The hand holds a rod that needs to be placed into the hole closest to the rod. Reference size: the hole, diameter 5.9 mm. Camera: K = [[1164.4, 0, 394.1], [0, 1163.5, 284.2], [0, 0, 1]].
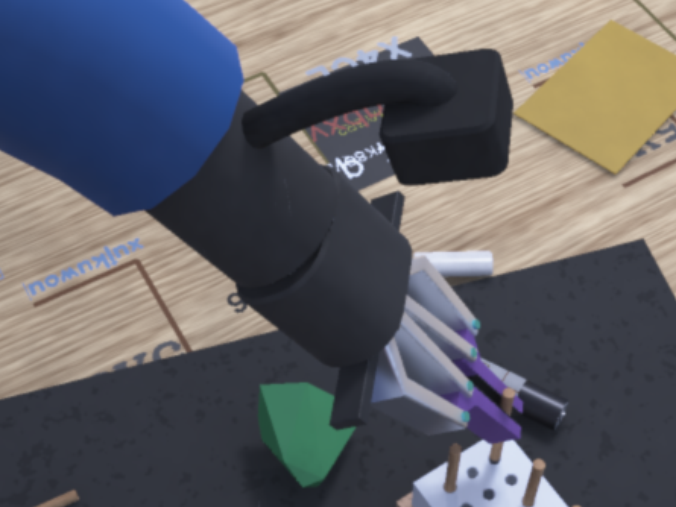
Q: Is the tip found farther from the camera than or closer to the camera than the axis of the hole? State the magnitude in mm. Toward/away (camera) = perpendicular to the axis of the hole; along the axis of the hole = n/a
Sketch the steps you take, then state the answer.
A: Tip at (495, 456), hole at (494, 458)
Gap along the axis ≈ 3.1 mm
Pushed straight in, it lands at (494, 458)
Its miss has a component of 0.1 px closer to the camera
Scale that way ≈ 1.8 px/mm
Offset = 0.1 / 1.8 = 0.1 mm
Answer: Closer, 0.1 mm
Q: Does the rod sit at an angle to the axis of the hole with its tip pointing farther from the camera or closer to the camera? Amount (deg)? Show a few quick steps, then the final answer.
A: Tip at (495, 456)
50 mm back along its center line: (505, 407)
If it were straight, that would be at (505, 407)
The difference has a component of 0.0 px closer to the camera
At about 1.9 px/mm, that's 0.0 / 1.9 = 0.0 mm
Its back end leans asin(0.0 / 50) = 0° that way
Answer: 0°
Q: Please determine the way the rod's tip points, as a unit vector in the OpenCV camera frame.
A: [-0.03, 0.57, 0.82]
